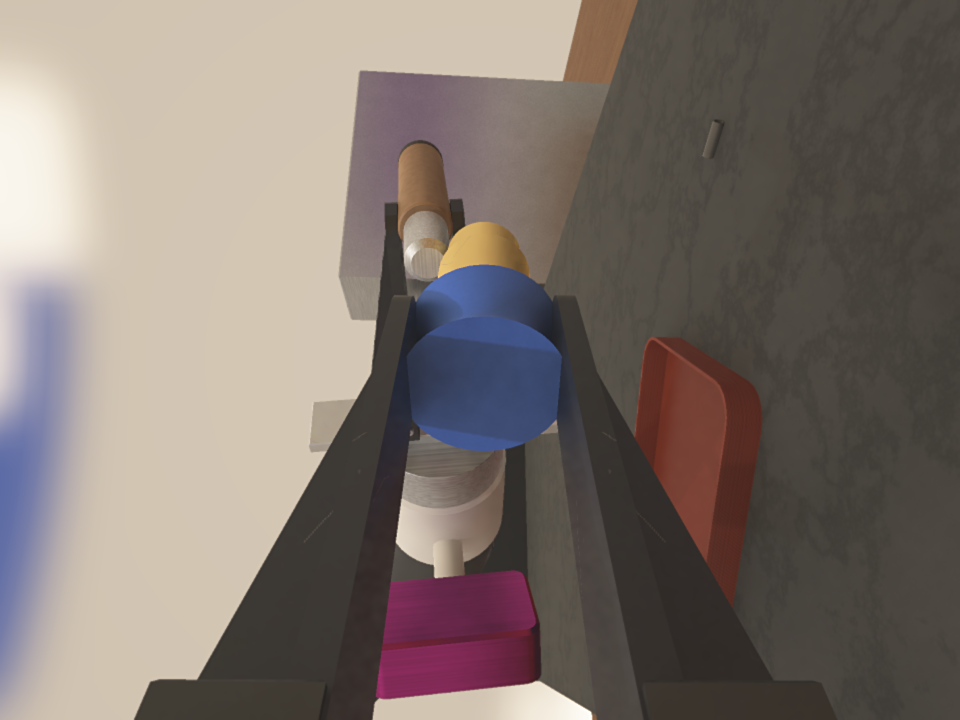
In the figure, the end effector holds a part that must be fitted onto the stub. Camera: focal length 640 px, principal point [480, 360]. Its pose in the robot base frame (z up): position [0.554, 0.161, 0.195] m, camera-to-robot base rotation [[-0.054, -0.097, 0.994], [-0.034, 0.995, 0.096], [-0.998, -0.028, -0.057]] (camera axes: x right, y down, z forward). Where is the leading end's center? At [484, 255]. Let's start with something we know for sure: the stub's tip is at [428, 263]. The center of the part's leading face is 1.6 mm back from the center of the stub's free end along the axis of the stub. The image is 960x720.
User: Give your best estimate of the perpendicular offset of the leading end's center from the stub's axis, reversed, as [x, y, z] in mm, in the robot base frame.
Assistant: [0.7, 3.3, 15.1]

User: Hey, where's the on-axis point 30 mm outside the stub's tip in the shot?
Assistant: [432, 320]

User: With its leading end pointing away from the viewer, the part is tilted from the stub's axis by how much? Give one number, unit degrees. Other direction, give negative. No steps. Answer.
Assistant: 0.8

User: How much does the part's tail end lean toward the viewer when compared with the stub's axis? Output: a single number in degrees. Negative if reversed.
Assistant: 0.8

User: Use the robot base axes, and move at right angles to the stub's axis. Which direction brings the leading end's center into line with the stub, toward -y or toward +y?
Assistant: +y

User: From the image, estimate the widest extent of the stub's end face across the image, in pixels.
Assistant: 34 px

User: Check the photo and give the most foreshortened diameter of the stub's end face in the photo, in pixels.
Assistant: 30 px

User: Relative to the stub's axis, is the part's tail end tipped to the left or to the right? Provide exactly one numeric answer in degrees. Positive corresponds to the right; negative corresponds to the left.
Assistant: -6.0

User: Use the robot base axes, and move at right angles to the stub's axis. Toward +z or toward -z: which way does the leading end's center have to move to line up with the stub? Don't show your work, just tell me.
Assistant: +z

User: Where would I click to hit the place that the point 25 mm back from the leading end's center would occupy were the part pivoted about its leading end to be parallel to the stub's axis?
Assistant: [494, 301]

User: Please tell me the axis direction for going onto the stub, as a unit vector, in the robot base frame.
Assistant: [0.87, -0.49, 0.07]

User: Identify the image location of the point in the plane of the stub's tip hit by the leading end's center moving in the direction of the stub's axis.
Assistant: [483, 253]

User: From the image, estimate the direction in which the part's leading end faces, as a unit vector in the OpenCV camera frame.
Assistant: [0.00, -0.58, 0.82]

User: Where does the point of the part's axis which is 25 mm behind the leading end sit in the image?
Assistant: [484, 301]

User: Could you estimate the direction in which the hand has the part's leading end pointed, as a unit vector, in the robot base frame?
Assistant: [0.87, -0.50, -0.04]

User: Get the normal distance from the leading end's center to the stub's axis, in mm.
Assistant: 15 mm

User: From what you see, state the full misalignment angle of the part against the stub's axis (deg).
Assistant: 6.0 degrees
